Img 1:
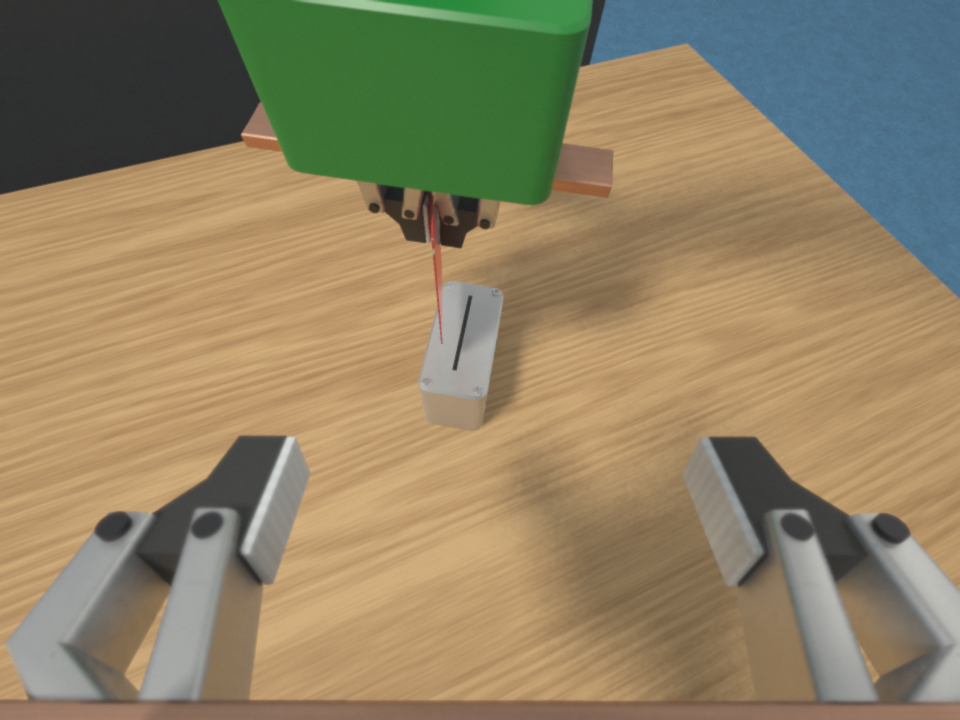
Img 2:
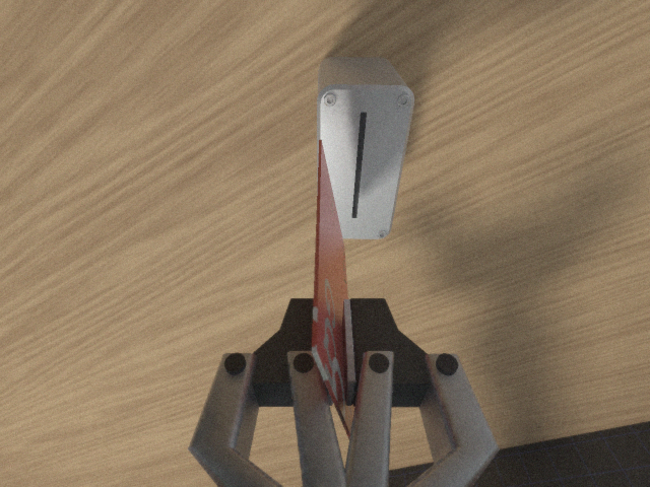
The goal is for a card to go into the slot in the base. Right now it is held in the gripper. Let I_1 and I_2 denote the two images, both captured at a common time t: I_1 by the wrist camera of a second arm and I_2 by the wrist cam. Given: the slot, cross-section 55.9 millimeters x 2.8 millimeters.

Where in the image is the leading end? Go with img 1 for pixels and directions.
[441, 302]
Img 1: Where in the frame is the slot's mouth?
[462, 331]
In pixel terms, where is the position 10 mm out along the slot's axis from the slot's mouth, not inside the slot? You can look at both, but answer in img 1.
[462, 322]
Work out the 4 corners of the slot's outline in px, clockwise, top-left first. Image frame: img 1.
[468, 295], [472, 295], [456, 370], [452, 370]
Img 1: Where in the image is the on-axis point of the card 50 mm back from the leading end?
[437, 245]
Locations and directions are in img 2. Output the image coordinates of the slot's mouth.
[358, 171]
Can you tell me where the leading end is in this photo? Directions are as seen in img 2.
[333, 200]
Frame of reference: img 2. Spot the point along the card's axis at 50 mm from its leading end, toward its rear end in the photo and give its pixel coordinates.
[336, 291]
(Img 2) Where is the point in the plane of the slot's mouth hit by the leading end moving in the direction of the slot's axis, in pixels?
[332, 170]
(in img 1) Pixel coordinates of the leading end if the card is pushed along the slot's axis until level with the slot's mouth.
[443, 327]
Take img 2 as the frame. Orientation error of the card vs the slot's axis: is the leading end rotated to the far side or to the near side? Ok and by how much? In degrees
near side, 1 degree
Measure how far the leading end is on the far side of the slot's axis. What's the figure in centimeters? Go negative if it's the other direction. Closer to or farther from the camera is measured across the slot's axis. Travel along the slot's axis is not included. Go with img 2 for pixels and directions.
-0.2
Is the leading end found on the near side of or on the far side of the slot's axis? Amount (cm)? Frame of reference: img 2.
near side, 0.2 cm
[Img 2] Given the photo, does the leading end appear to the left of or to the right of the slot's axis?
left
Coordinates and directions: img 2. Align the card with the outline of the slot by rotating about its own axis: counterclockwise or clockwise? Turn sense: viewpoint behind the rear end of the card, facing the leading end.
clockwise
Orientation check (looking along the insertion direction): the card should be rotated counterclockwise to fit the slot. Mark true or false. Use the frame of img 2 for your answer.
False
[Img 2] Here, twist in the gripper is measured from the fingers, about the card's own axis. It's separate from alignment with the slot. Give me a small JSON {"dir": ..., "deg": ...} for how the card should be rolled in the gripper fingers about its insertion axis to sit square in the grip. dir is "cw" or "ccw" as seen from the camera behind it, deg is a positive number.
{"dir": "cw", "deg": 11}
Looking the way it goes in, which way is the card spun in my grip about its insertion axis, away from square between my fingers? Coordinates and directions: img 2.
Counterclockwise
